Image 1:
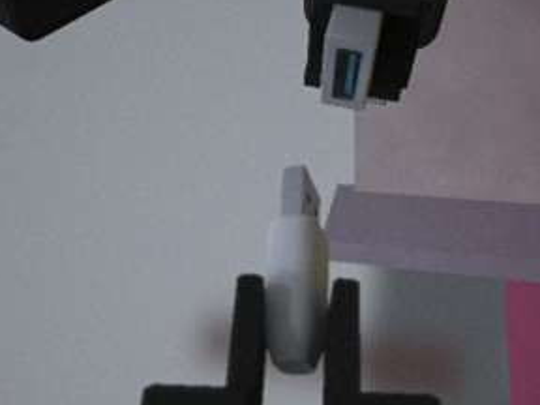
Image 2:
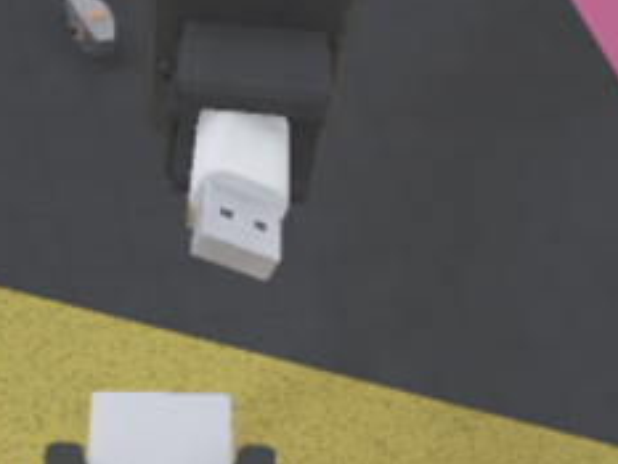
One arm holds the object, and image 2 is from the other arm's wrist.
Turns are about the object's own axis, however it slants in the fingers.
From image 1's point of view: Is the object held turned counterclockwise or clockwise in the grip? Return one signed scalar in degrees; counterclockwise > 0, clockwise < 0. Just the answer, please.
18.3

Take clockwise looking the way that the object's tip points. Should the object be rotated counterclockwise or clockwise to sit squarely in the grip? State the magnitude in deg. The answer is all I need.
18.3° clockwise

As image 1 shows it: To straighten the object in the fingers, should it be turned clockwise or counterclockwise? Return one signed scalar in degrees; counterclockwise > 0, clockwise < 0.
-18.3

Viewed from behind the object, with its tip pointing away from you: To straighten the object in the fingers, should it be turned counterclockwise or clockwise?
Clockwise
